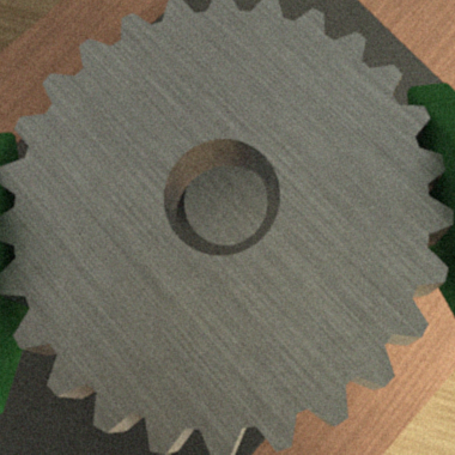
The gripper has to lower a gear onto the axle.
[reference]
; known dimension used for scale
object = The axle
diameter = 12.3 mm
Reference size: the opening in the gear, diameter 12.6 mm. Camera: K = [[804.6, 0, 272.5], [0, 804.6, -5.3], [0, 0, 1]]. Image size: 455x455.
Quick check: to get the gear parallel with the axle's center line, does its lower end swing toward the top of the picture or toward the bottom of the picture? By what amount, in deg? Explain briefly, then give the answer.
Lower end at (227, 217)
10 mm back along its center line: (222, 197)
If it were straight, that would be at (227, 213)
The difference has a component of 16.6 px toward the top of the picture
At about 9.49 px/mm, that's 16.6 / 9.49 = 1.7 mm
Its tail end leans asin(1.7 / 10) = 10° that way, so its lower end points toward the bottom of the picture
Final answer: up, 10 deg

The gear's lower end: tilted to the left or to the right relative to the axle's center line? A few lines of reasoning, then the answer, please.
Lower end at (227, 217)
10 mm back along its center line: (222, 197)
If it were straight, that would be at (227, 213)
The difference has a component of 5.5 px to the left
At about 9.2 px/mm, that's 5.5 / 9.2 = 0.6 mm
Its tail end leans asin(0.6 / 10) = 3° that way, so its lower end points to the right
Final answer: right

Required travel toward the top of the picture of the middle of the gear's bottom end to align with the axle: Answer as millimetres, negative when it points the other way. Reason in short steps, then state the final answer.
Lower end at (227, 217), axle at (226, 201)
Gap along the axis ≈ 22.6 mm
Pushed straight on, it lands at (227, 222)
Its miss has a component of 21.4 px toward the bottom of the picture
Scale that way ≈ 7.01 px/mm
Offset = 21.4 / 7.01 = 3.1 mm
Final answer: 3.1

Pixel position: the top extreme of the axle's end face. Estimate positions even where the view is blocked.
(226, 159)

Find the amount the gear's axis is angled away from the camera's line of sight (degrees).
13 deg

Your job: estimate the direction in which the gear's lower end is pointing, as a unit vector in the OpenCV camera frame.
[0.01, 0.46, 0.89]

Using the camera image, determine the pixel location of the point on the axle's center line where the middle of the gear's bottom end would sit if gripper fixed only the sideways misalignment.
(225, 191)
